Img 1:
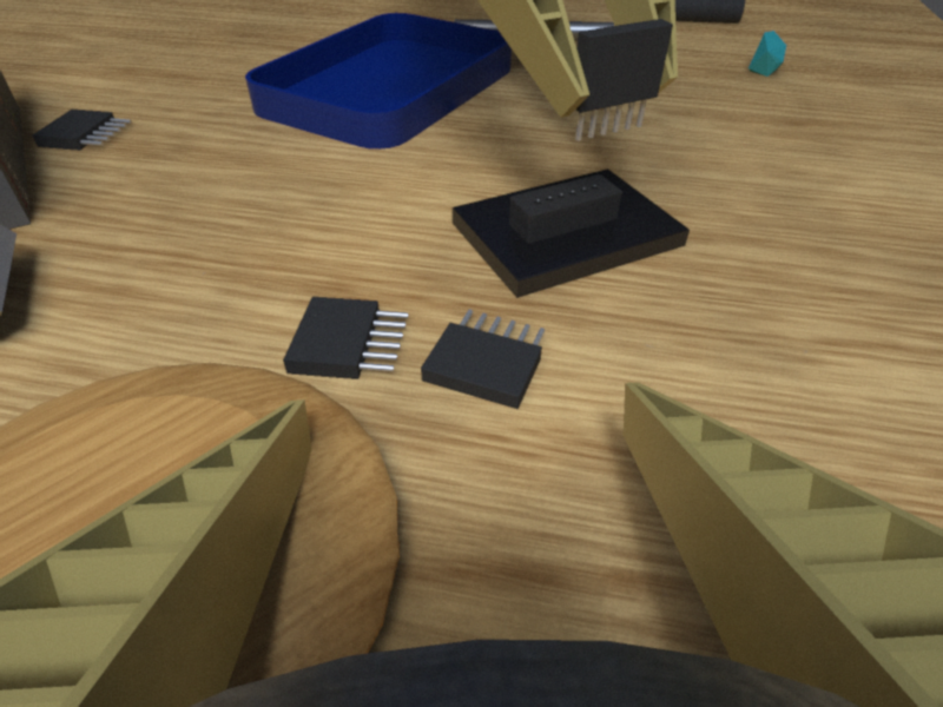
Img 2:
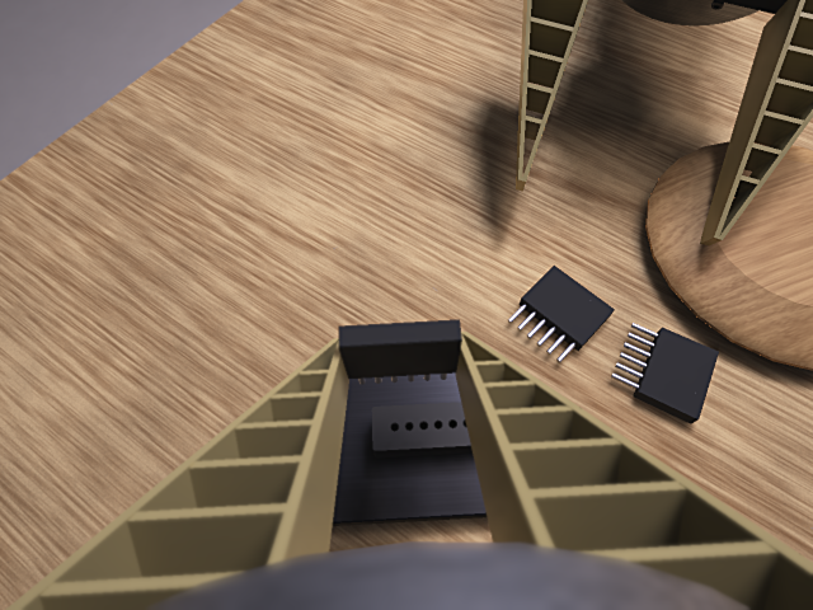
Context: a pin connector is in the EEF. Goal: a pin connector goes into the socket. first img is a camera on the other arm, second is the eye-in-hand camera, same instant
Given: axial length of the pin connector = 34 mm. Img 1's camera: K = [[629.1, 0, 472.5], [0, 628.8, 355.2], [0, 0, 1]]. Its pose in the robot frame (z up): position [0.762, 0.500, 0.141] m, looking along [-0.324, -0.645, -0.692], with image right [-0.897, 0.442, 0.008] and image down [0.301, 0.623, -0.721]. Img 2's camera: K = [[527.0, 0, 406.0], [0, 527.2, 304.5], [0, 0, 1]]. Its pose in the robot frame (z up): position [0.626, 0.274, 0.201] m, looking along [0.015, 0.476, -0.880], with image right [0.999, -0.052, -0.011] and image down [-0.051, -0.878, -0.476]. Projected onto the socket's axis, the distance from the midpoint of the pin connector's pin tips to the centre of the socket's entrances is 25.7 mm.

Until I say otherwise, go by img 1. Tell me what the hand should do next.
Move the pin connector 11.9 mm left and 0.8 mm farther from the camera. Then slide it straight in.
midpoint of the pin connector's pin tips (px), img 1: (609, 132)
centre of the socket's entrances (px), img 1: (566, 194)
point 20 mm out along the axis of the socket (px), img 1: (573, 144)
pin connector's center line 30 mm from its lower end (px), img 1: (624, 40)
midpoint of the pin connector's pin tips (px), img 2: (402, 379)
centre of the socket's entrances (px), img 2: (430, 425)
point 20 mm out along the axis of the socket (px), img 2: (432, 407)
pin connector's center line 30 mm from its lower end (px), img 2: (400, 338)
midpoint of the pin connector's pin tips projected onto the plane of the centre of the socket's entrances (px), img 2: (404, 404)
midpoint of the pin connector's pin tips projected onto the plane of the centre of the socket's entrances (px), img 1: (598, 198)
